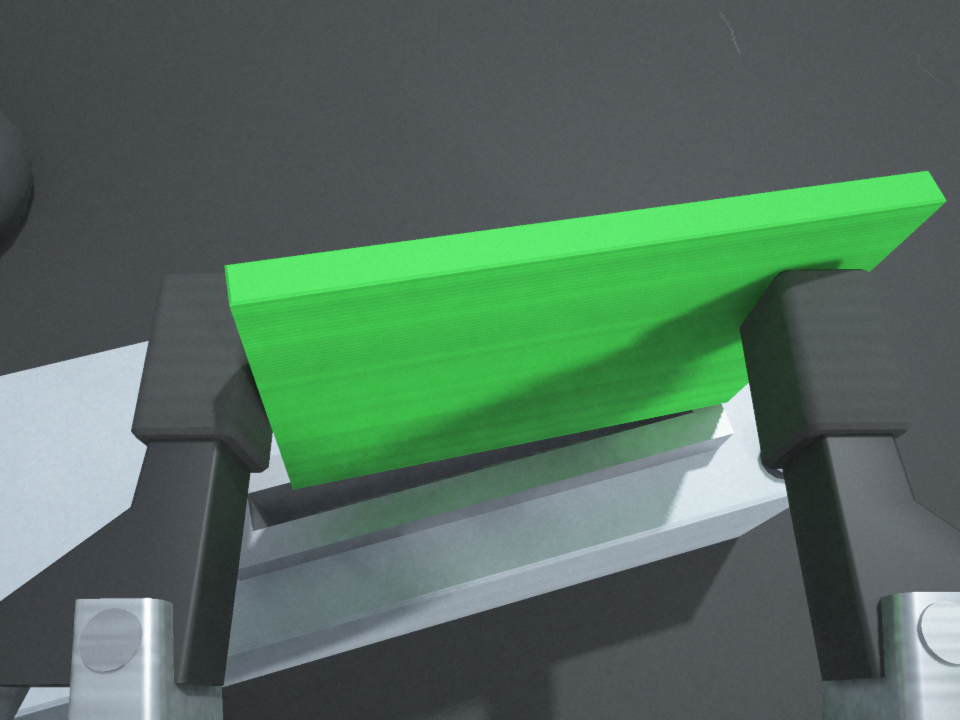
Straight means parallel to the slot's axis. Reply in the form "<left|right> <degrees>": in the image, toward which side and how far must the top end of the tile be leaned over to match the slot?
left 6.6
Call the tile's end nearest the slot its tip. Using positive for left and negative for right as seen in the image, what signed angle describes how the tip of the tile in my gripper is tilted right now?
6.6°
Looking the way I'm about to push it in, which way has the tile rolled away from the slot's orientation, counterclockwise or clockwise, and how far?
Clockwise, 1.6°.
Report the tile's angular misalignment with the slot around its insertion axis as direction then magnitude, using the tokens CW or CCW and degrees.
CW 1.6
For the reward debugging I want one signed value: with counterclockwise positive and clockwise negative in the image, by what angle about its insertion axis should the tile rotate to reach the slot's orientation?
1.6°
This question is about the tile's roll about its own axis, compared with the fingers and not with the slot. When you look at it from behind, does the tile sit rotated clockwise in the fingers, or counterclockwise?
counterclockwise
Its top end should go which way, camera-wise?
Toward the camera.
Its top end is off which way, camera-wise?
Away from the camera.
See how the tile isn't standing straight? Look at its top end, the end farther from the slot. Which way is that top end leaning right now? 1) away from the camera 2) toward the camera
1
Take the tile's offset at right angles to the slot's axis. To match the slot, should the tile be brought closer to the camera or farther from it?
Closer
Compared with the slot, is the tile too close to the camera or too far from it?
Too far
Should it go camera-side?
Yes.
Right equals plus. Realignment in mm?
-6.1 mm
